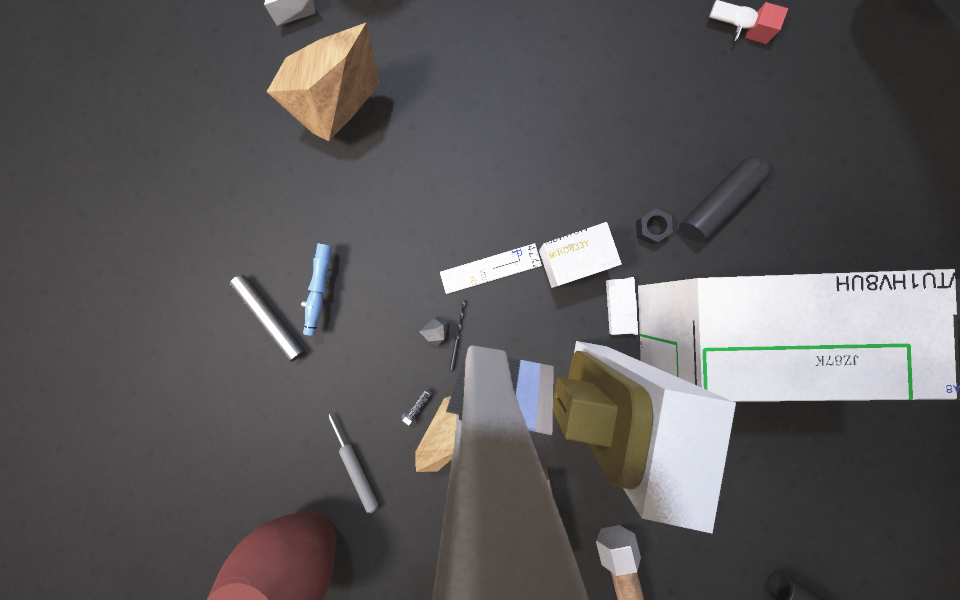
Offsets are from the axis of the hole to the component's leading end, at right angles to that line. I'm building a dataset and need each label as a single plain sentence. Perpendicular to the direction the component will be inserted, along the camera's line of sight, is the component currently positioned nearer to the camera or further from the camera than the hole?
It is positioned nearer to the camera.

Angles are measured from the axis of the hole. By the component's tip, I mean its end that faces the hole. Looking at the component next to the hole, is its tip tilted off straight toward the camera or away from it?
Its tip is tilted off toward the camera.
